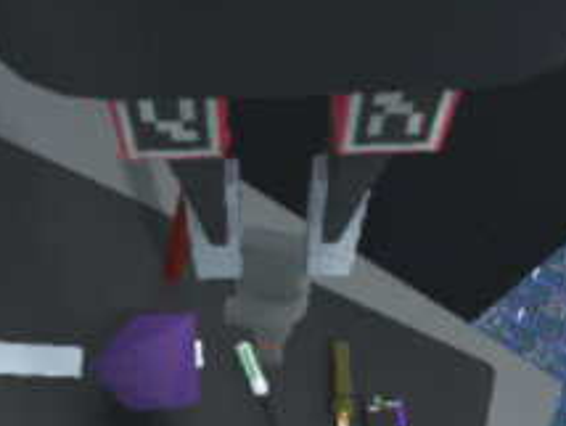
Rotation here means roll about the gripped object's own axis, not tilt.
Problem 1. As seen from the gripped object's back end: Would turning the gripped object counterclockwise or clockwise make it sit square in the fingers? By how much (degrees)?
Counterclockwise, 14 degrees
